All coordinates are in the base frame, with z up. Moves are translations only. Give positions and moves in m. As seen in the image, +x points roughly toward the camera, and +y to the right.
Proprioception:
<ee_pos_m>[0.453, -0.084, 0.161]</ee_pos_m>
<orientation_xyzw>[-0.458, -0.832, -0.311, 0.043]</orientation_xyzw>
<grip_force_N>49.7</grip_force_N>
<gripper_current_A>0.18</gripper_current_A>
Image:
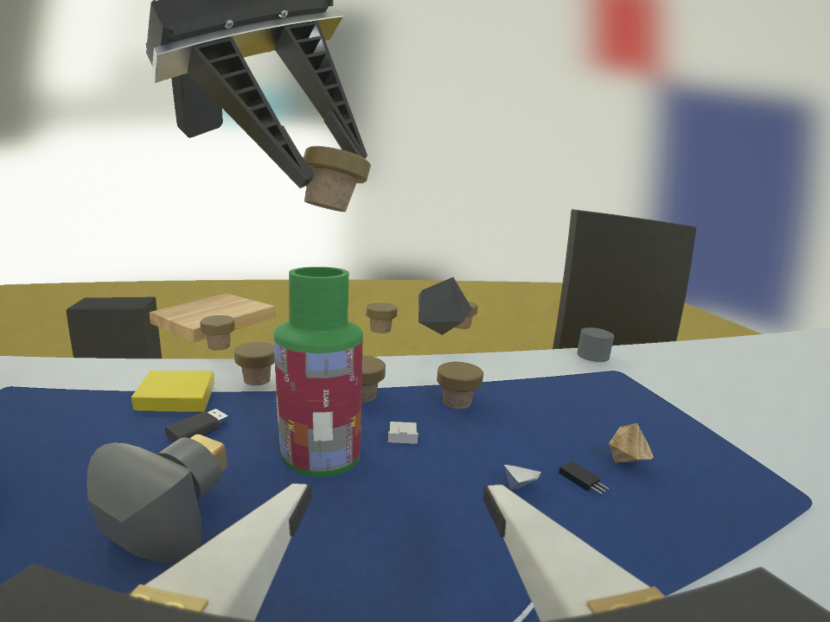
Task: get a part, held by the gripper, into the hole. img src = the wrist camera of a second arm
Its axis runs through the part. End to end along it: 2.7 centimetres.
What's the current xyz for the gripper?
[0.453, -0.084, 0.161]
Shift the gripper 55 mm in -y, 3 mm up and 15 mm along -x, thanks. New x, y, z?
[0.438, -0.139, 0.164]
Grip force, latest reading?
49.7 N
